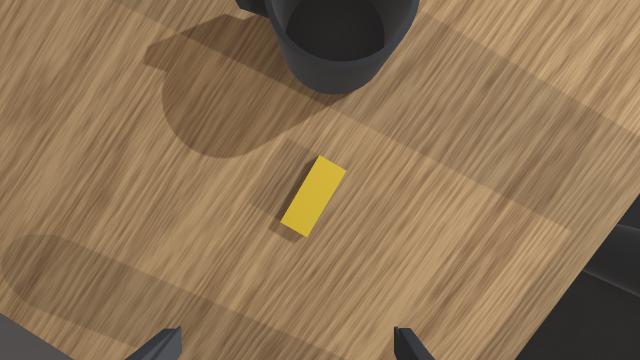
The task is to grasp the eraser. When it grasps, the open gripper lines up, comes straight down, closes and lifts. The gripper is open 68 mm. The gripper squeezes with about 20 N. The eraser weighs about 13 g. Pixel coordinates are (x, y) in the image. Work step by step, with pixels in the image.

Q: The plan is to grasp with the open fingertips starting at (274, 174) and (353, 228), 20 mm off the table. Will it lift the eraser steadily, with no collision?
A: Way in: clear.
Between the pads: nothing. They close 8 mm short of it.
Answer: No
